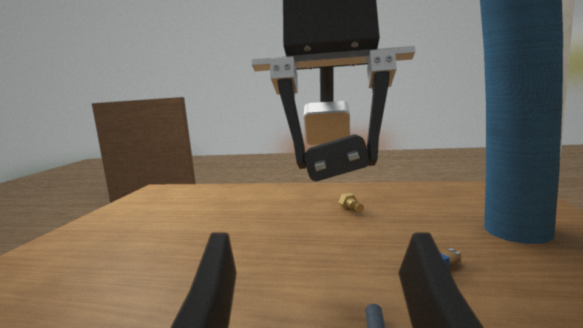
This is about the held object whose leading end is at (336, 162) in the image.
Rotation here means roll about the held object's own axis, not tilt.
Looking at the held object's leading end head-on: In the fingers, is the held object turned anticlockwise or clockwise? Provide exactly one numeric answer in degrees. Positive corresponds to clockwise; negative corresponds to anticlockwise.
-14
